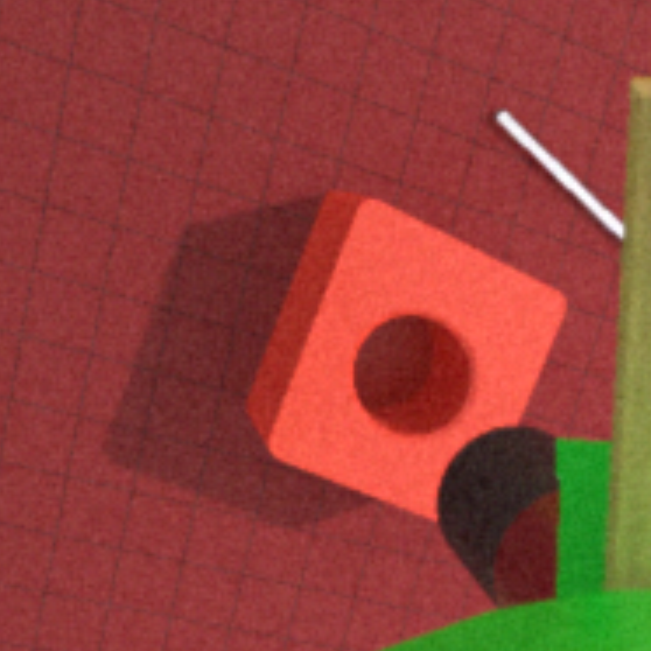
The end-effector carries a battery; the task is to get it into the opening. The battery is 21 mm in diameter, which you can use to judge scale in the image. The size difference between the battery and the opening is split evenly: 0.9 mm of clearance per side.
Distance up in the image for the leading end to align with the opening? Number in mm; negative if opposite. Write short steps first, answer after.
Leading end at (511, 500), opening at (414, 377)
Gap along the axis ≈ 87.1 mm
Pushed straight in, it lands at (385, 391)
Its miss has a component of 11.9 px down in the image
Scale that way ≈ 5.37 px/mm
Offset = 11.9 / 5.37 = 2.2 mm
So: 2.2
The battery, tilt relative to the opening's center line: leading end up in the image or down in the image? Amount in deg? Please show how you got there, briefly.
Leading end at (511, 500)
10 mm back along its center line: (534, 525)
If it were straight, that would be at (532, 518)
The difference has a component of 6.7 px down in the image
At about 7.53 px/mm, that's 6.7 / 7.53 = 0.9 mm
Its rear end leans asin(0.9 / 10) = 5° that way, so its leading end points up in the image
So: up, 5 degrees
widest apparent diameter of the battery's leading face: 154 px
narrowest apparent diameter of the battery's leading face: 141 px
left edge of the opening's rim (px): (354, 381)
